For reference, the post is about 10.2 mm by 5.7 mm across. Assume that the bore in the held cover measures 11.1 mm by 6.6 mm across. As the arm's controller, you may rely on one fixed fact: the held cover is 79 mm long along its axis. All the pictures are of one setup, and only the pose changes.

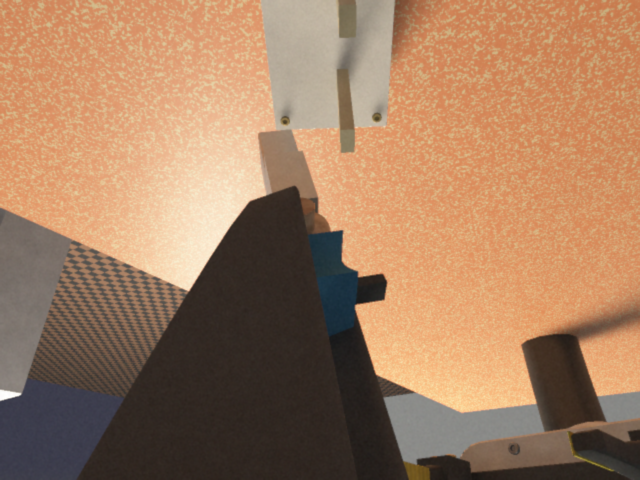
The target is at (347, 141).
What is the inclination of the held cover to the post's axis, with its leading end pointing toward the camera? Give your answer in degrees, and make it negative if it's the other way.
0.2
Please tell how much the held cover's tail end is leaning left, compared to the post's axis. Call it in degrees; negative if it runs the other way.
-11.9
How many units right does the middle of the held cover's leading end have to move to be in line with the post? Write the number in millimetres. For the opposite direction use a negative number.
27.5
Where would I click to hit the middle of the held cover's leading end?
(276, 150)

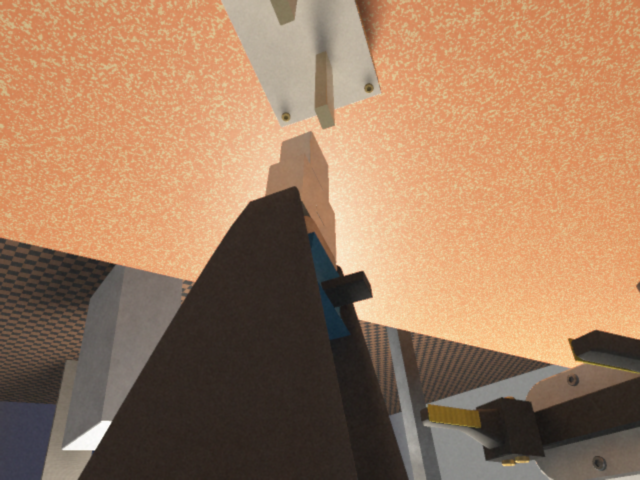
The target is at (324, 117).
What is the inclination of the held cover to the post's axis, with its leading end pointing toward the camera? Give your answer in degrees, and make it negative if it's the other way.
0.0
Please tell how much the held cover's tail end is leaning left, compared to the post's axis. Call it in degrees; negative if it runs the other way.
0.0
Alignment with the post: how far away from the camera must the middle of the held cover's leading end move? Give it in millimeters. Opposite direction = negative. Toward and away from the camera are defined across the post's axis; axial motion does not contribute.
-4.4
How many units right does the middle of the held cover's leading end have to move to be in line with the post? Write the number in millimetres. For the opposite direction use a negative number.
7.4
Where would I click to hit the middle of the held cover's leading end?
(305, 154)

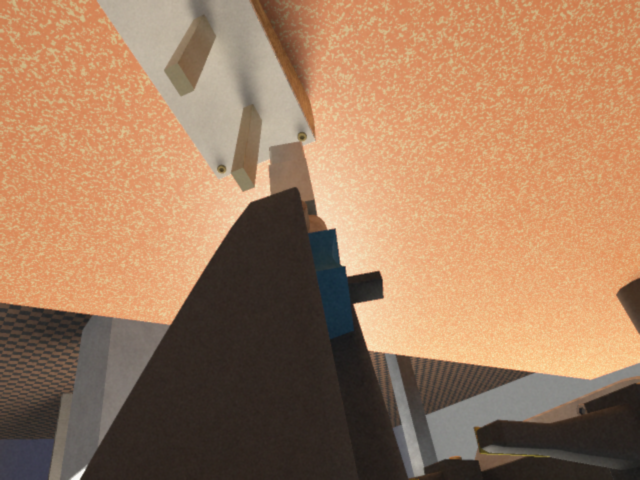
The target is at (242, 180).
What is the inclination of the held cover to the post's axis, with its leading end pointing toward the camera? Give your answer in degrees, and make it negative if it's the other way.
-3.4
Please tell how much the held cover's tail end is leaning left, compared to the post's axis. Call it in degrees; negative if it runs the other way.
-4.2
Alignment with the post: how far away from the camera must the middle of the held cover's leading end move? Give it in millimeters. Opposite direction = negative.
10.8
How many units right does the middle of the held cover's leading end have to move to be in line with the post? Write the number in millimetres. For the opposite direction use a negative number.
-17.5
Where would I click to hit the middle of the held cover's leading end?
(289, 163)

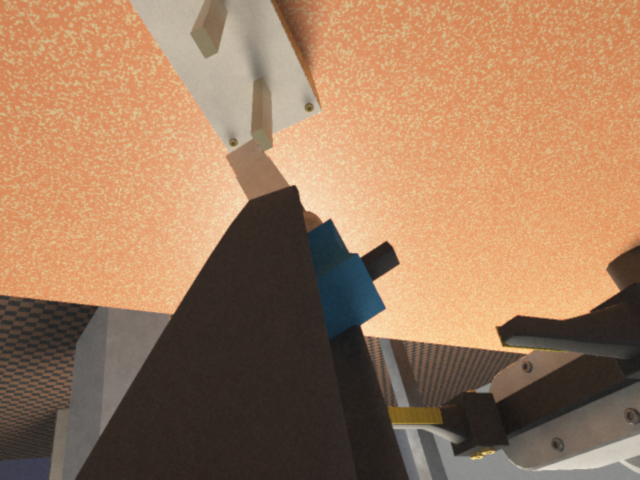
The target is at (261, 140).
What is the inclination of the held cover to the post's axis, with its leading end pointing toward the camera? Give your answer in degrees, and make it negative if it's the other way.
-2.8
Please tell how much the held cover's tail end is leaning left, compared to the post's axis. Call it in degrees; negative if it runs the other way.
-18.3
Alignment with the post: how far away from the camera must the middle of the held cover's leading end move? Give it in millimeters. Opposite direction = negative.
3.6
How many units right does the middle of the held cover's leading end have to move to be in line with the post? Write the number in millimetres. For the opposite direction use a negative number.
4.3
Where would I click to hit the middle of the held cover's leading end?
(250, 163)

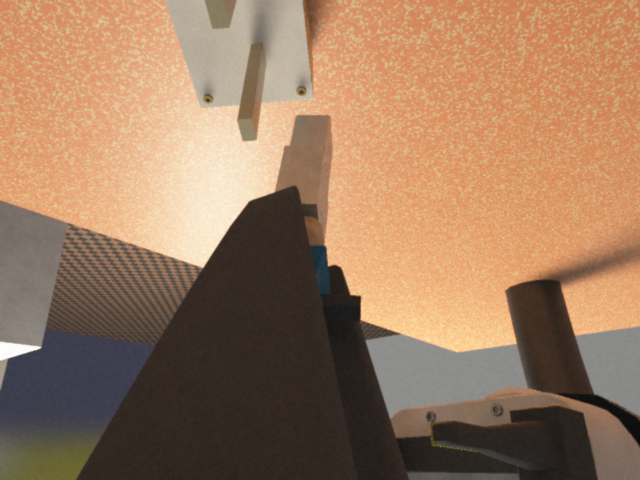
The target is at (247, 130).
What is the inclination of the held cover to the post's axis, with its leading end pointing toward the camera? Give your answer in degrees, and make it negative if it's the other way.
1.9
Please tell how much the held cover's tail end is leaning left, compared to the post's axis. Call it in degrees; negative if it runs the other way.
5.5
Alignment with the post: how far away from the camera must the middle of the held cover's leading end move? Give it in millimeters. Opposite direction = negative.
6.4
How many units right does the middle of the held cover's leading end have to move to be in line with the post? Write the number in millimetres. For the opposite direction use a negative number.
-25.6
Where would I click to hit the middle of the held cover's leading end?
(314, 134)

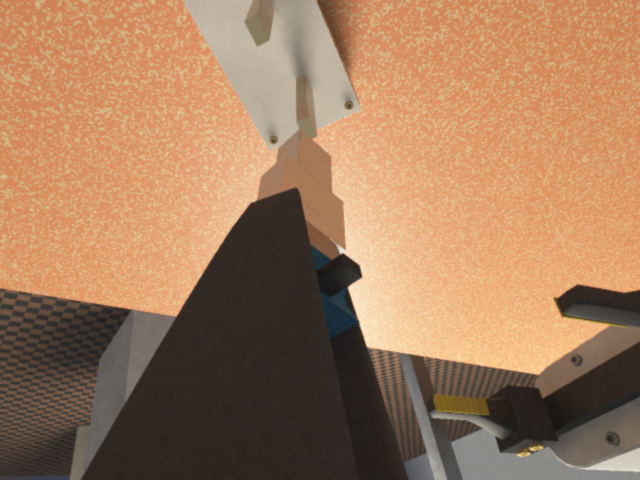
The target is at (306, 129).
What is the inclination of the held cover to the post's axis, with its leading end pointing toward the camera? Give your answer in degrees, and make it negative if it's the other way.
5.4
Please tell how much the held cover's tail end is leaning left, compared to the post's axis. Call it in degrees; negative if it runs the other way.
3.0
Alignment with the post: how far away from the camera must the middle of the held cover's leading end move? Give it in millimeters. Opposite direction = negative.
2.8
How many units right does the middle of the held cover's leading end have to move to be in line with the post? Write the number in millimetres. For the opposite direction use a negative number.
1.4
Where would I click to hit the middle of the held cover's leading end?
(304, 152)
